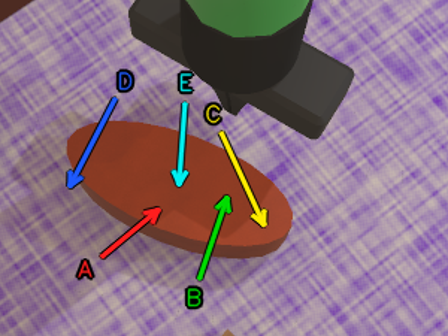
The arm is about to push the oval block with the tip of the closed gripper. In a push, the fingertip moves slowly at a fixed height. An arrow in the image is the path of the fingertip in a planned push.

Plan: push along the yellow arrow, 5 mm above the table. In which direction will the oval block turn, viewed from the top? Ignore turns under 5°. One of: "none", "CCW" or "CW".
CW
